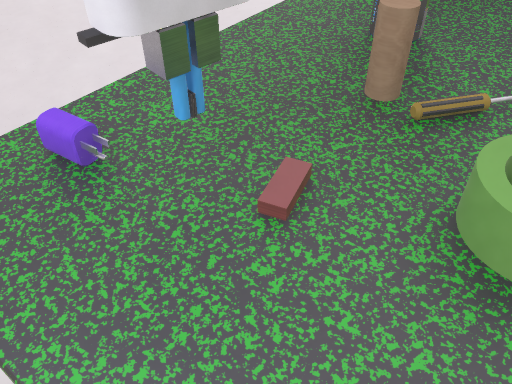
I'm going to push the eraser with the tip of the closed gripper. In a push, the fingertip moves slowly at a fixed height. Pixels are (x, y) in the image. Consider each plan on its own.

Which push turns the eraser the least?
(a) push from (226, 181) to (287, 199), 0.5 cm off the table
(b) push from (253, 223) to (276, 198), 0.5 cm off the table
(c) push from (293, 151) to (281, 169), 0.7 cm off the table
(b)

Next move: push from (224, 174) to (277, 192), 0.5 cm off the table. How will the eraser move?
It slides, and turns counterclockwise by about 10° (seen from above).

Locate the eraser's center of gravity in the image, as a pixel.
(285, 187)

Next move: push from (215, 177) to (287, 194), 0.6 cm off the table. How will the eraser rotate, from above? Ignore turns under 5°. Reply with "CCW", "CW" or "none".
CCW

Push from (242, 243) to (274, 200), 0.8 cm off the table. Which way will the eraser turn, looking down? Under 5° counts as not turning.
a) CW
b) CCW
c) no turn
c

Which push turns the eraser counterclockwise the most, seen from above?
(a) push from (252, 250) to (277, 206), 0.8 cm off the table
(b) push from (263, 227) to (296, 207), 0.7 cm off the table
(b)
